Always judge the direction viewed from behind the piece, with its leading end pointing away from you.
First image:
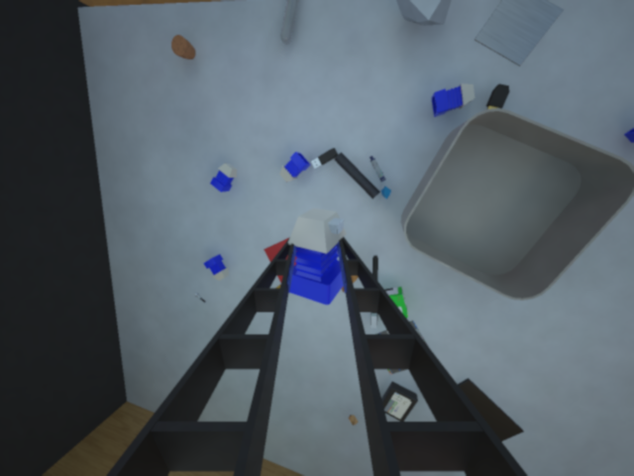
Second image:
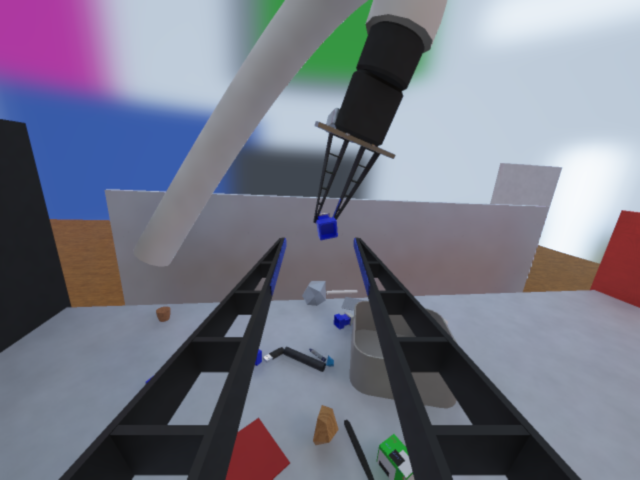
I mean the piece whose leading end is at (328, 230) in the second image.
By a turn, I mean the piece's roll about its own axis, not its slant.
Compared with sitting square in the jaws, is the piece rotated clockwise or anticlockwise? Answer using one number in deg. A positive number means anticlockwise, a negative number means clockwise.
-28

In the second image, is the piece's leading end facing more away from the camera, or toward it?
toward
